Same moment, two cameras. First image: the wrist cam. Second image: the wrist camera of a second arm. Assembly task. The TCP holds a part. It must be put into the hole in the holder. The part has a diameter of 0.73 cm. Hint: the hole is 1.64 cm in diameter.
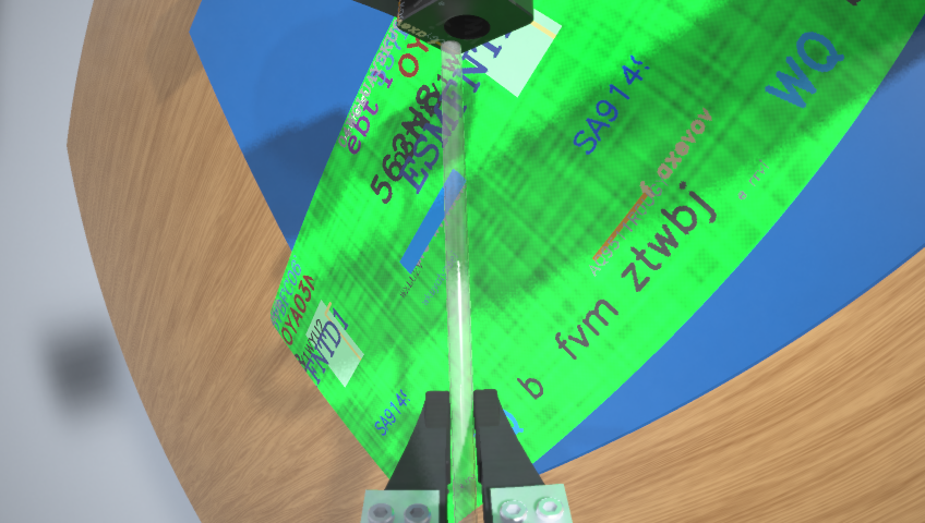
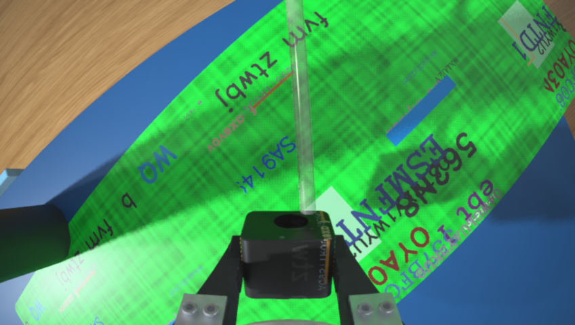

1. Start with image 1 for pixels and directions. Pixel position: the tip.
(450, 46)
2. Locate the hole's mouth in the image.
(467, 27)
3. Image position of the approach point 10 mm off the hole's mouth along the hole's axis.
(466, 51)
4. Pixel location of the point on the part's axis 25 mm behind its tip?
(452, 107)
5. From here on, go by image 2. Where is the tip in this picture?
(308, 211)
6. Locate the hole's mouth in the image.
(291, 220)
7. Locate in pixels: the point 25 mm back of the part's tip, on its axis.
(305, 159)
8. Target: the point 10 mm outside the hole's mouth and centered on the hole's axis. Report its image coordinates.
(291, 201)
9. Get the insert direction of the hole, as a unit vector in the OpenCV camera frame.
[0.00, 0.97, 0.24]
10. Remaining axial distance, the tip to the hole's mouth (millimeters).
4.6 mm
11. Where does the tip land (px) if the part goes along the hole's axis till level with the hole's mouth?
(308, 220)
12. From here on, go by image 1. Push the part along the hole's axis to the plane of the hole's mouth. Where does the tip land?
(451, 35)
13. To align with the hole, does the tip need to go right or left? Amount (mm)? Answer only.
5.5 mm right
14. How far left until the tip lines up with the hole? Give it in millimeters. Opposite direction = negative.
-5.5
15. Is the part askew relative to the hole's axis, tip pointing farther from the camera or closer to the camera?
Farther
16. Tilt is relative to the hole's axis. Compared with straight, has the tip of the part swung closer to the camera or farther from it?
farther
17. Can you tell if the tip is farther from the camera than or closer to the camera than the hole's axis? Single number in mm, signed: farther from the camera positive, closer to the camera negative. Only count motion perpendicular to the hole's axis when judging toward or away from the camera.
5.7
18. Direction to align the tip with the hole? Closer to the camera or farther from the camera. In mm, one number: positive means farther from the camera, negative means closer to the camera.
-5.7
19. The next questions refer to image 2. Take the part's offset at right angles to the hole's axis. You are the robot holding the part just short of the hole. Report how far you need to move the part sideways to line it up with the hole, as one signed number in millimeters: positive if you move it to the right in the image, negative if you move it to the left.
-7.9 mm
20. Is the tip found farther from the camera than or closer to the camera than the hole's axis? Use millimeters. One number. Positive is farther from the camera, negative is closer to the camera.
0.5
